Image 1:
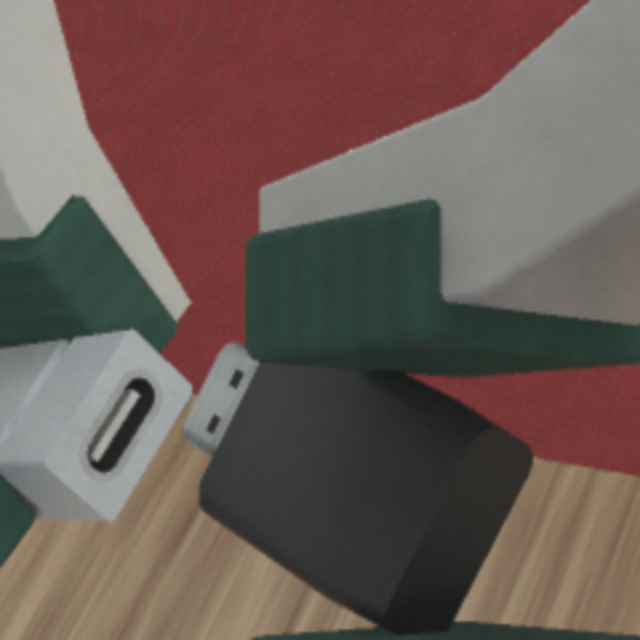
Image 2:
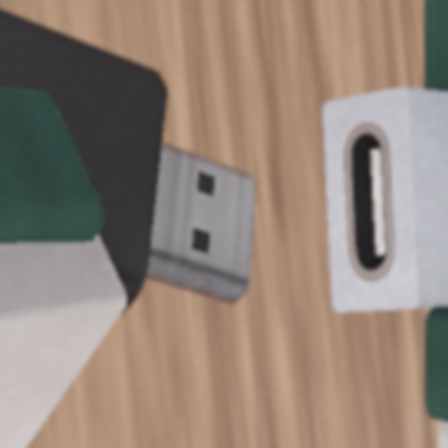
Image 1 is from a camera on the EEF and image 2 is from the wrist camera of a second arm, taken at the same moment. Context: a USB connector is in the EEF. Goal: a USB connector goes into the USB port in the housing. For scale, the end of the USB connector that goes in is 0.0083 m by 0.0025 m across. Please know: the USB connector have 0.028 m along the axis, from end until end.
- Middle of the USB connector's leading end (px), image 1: (212, 392)
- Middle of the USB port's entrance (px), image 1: (121, 424)
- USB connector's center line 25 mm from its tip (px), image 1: (429, 520)
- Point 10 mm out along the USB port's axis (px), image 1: (198, 420)
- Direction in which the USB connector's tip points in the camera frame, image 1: [-0.58, -0.35, 0.73]
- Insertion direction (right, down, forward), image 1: [-0.65, 0.02, 0.76]
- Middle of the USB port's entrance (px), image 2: (369, 201)
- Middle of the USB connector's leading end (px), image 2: (244, 238)
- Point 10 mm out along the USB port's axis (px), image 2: (243, 200)
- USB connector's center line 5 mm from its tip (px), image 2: (165, 212)
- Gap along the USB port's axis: 10.4 mm
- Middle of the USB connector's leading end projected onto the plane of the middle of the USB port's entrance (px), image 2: (375, 236)
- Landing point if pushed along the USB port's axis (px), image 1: (131, 399)
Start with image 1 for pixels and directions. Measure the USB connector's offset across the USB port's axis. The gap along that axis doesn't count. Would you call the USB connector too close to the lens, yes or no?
No
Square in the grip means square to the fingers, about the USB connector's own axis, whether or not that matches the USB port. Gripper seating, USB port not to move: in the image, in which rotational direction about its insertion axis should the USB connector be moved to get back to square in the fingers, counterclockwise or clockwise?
Counterclockwise
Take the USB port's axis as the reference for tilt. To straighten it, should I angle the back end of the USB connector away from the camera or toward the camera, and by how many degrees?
Away from the camera, 4.2 degrees
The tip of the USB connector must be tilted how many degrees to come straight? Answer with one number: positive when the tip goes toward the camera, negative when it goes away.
+4.2°
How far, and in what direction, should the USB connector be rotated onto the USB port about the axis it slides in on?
19.5 degrees clockwise
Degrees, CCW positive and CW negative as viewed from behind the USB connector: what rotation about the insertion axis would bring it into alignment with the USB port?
-19.5°
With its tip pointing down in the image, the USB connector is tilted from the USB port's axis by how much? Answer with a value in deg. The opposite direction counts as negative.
-21.2
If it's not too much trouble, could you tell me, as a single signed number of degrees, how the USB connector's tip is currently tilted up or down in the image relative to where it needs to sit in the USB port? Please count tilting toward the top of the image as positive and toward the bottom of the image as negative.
+21.2°
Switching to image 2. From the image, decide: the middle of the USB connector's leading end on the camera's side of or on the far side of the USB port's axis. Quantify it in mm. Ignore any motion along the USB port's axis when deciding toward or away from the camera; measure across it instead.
Camera's side, 0.6 mm
